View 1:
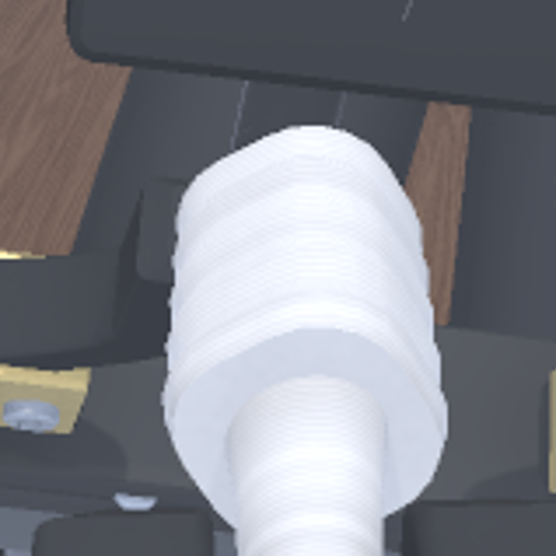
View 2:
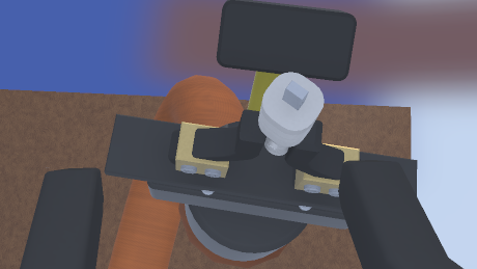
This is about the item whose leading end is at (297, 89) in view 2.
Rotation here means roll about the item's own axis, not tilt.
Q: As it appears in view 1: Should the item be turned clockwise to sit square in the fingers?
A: yes
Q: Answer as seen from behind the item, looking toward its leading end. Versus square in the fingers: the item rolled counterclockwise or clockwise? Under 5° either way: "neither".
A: counterclockwise
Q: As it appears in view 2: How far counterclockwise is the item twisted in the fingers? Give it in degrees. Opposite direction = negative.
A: -30
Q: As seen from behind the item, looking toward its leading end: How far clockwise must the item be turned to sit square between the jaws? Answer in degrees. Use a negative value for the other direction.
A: 30
